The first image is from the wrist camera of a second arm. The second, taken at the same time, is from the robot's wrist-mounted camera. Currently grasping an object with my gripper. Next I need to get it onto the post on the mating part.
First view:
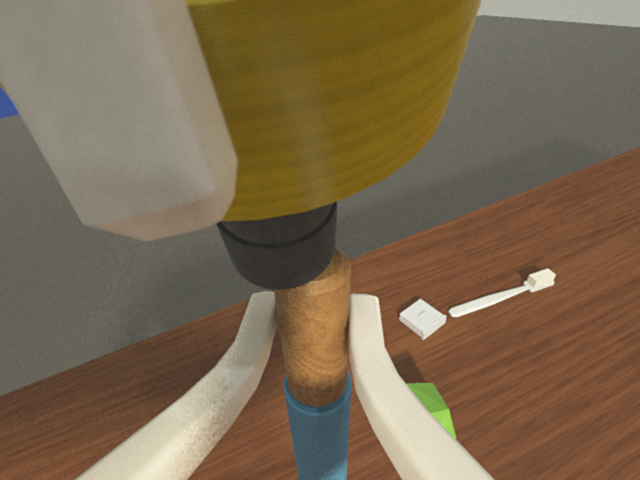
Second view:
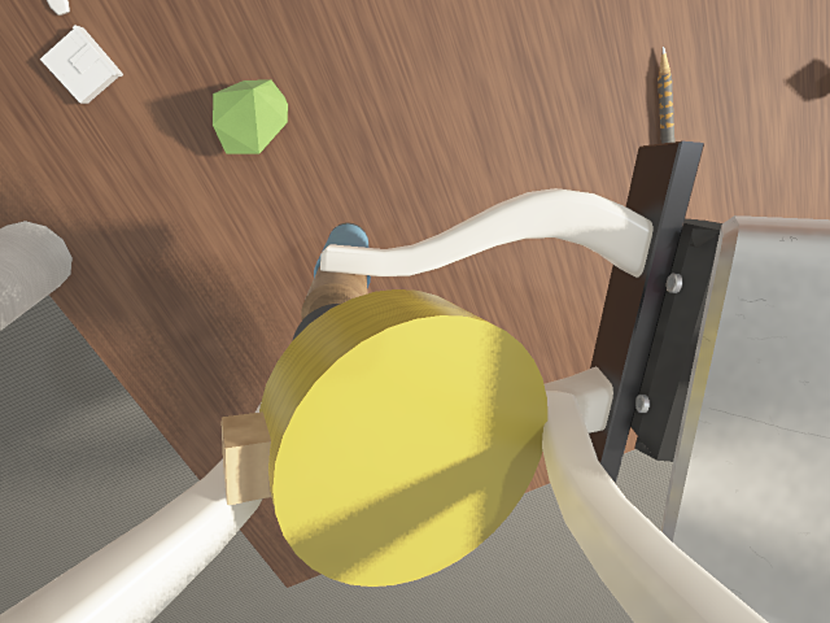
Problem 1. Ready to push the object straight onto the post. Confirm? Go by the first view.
Not yet. Tilt the object's rear end 18.4 degrees further from the camera, pivoting on its leading end. Move the object 5.6 mm to the right. Then guide it straight on.
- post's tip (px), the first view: (310, 259)
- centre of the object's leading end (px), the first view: (282, 242)
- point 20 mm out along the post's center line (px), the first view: (305, 176)
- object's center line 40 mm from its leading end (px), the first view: (249, 50)
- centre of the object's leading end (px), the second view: (335, 344)
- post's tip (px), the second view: (334, 318)
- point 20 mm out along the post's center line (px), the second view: (329, 345)
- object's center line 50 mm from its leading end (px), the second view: (416, 445)
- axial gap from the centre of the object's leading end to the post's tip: 5.0 mm
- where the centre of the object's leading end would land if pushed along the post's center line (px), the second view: (336, 338)
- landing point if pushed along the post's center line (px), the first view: (284, 261)

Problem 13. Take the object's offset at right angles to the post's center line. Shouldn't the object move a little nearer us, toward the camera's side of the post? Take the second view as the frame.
Yes

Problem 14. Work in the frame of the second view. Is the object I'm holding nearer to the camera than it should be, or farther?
It's farther than it should be.
